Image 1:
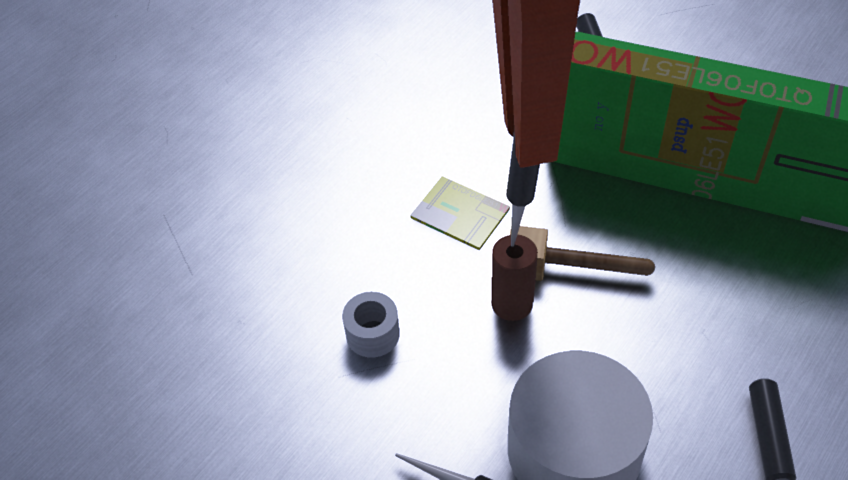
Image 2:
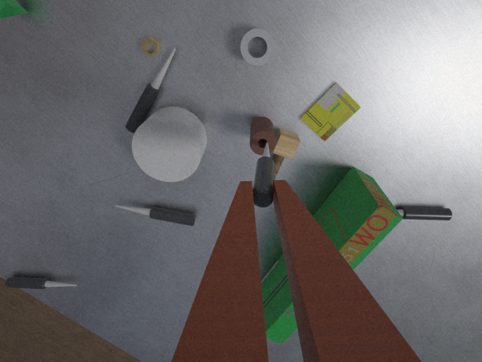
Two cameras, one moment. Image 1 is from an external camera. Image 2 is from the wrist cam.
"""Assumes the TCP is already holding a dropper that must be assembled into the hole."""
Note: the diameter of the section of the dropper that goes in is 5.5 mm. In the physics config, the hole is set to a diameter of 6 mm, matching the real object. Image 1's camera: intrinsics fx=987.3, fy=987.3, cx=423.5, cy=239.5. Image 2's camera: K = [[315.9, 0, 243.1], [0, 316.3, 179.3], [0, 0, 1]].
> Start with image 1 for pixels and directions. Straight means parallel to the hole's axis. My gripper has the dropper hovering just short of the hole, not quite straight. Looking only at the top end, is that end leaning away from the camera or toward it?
Toward the camera.
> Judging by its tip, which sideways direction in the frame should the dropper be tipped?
Right
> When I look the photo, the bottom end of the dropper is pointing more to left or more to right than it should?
left
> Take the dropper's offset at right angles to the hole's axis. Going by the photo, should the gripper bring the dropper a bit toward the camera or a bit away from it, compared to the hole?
A bit toward the camera, 2.5 mm.
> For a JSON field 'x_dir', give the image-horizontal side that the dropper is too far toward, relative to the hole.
left
